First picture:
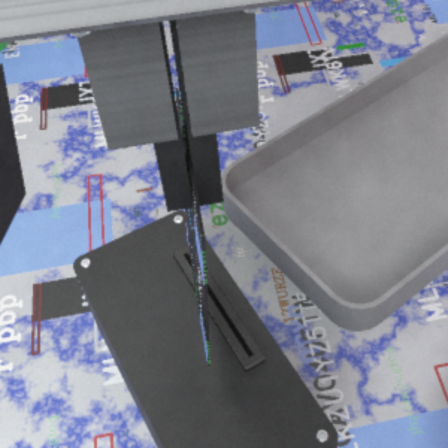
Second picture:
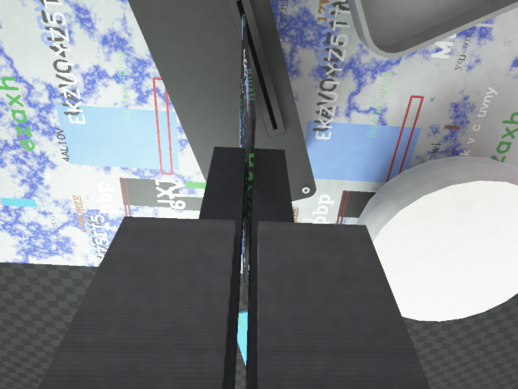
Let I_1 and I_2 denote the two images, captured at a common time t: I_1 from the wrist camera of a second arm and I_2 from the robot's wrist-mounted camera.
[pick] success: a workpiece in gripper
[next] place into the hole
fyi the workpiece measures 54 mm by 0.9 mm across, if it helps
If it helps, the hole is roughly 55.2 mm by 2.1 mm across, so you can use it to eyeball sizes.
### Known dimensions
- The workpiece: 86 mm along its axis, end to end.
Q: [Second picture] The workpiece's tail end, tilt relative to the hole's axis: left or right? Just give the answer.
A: right
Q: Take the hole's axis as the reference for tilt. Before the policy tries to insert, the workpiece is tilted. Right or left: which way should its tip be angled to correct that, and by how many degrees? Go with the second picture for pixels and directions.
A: Right, 3 degrees
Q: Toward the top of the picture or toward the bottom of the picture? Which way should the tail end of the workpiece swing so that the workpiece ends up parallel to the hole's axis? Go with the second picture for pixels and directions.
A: up
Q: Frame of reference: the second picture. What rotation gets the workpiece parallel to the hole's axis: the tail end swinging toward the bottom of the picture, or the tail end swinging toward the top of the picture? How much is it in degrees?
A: up, 5 degrees
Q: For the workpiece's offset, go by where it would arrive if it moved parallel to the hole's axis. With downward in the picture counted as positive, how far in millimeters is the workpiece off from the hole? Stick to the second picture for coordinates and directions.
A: +3 mm
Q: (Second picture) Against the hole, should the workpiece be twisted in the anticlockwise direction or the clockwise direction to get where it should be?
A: anticlockwise
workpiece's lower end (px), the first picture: (198, 298)
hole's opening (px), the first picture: (216, 301)
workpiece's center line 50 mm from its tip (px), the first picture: (193, 225)
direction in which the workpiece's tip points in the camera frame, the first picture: [-0.07, 0.62, 0.78]
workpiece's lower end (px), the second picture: (241, 86)
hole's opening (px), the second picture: (258, 70)
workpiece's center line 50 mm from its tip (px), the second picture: (244, 148)
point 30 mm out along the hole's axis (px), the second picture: (258, 91)
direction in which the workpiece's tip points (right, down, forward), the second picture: [-0.06, -0.61, 0.79]
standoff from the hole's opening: 11 mm
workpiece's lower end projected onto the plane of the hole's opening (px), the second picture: (242, 78)
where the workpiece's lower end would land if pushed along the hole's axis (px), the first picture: (201, 313)
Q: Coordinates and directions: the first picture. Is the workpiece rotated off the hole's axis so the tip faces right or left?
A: left
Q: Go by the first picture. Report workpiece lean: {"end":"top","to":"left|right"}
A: {"end":"top","to":"right"}
